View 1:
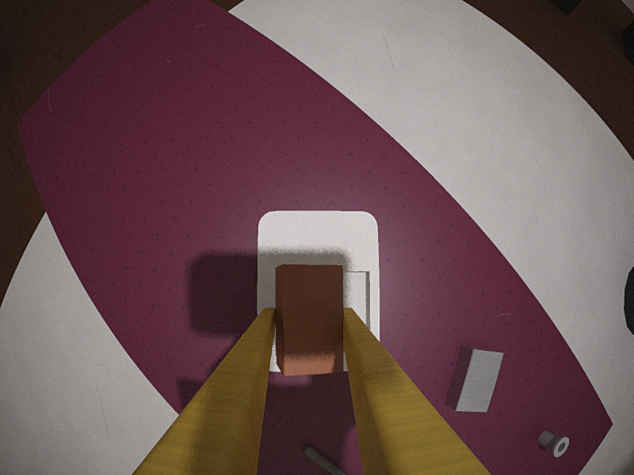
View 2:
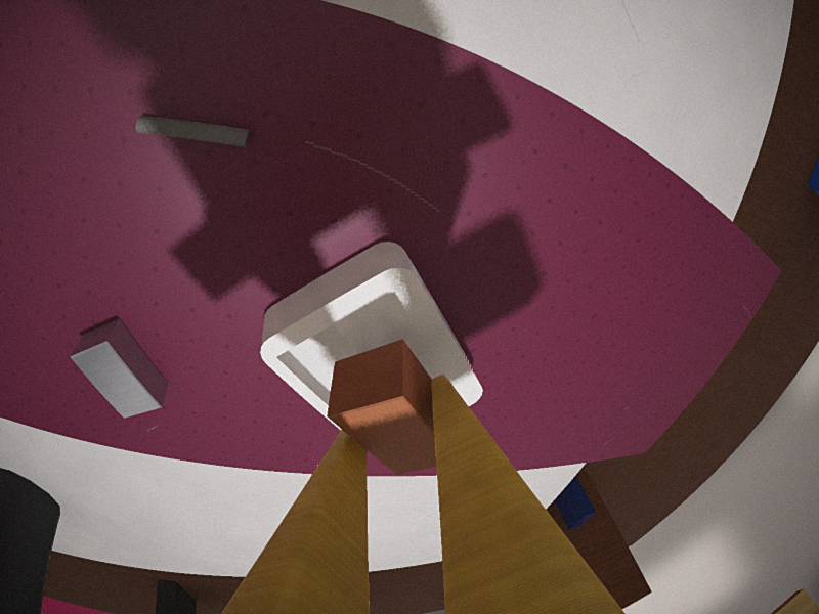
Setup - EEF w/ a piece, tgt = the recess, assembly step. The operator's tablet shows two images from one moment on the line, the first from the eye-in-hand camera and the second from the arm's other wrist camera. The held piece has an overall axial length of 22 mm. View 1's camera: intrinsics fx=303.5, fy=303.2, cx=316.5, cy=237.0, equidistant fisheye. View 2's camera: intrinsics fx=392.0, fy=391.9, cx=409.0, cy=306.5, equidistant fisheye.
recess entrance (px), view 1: (346, 314)
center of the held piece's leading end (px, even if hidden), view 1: (302, 315)
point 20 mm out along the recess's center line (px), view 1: (351, 318)
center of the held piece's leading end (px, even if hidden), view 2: (399, 388)
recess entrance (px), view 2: (337, 377)
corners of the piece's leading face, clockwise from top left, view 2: (336, 361), (402, 339), (453, 409), (397, 424)
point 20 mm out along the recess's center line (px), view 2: (343, 415)
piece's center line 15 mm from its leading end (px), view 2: (399, 424)
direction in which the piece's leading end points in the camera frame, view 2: [-0.01, -0.66, 0.75]
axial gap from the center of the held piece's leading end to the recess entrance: 19.0 mm
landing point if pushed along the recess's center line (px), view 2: (389, 352)
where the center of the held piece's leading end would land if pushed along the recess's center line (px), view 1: (302, 312)
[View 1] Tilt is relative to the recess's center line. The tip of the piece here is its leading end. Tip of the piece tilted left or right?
Left
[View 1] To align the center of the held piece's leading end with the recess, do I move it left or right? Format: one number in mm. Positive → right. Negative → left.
+23.0
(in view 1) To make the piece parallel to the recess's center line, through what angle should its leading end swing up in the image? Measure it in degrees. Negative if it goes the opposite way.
0
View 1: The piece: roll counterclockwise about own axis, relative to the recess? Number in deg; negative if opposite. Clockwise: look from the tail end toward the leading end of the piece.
0
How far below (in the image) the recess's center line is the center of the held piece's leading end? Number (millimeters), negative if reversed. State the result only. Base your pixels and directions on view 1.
-1.2
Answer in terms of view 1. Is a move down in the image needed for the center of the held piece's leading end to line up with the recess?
yes
